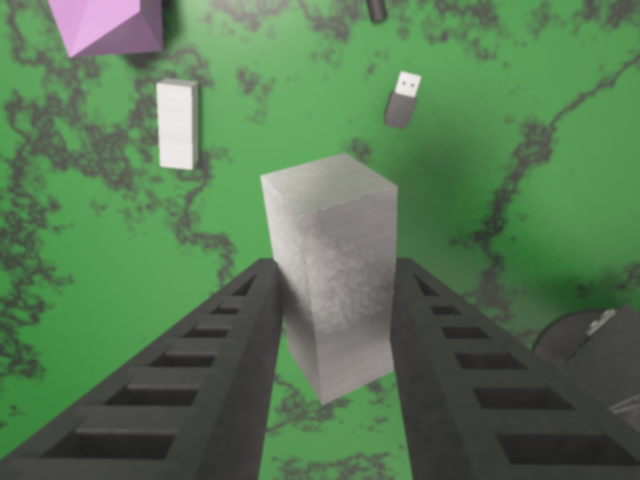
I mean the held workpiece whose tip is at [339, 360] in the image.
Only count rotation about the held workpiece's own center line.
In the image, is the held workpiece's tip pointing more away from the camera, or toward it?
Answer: away

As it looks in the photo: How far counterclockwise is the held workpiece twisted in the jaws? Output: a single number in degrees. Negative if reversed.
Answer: 28.6

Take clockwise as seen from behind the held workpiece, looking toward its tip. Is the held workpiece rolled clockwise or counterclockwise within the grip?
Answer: counterclockwise

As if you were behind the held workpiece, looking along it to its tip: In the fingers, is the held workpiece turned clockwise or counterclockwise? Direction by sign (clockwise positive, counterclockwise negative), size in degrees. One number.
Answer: -28.6
